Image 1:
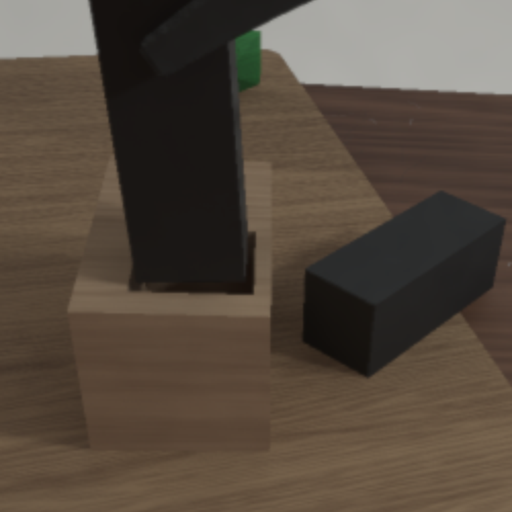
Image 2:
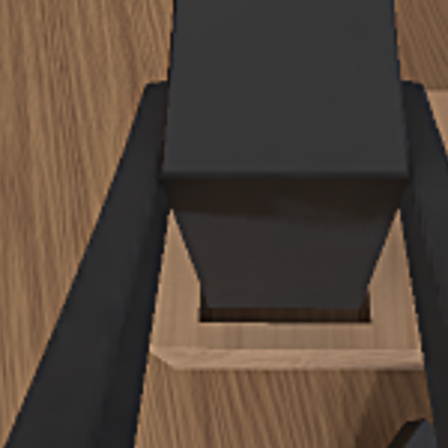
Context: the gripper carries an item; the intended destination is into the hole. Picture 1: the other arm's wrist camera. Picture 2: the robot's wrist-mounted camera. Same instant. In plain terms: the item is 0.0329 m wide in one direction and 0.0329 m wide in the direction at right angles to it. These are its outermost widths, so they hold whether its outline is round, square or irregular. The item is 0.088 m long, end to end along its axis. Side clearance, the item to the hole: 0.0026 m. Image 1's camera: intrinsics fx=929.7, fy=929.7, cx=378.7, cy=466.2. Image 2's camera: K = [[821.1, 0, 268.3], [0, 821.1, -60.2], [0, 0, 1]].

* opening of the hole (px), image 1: [194, 260]
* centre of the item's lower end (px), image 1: [194, 254]
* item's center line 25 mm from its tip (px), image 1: [186, 181]
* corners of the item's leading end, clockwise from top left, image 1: [148, 229], [246, 228], [244, 281], [138, 283]
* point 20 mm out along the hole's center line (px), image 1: [191, 202]
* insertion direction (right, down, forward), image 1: [-0.09, 0.72, 0.69]
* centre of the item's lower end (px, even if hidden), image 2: [284, 231]
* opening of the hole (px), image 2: [284, 233]
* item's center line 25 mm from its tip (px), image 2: [284, 198]
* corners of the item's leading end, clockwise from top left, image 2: [217, 164], [349, 164], [357, 306], [211, 305]
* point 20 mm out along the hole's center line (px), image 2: [284, 212]
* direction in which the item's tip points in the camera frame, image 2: [0.02, 0.57, 0.82]
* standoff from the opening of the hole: 1.9 mm
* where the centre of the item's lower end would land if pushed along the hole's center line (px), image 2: [284, 233]
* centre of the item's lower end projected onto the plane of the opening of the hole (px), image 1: [194, 260]
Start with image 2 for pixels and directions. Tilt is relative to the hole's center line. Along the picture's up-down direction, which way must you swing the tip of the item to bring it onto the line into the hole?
Upward
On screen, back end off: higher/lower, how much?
Higher, 3°
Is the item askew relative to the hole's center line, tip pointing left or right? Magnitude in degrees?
0°
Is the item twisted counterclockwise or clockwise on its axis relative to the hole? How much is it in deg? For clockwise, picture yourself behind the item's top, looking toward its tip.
0°
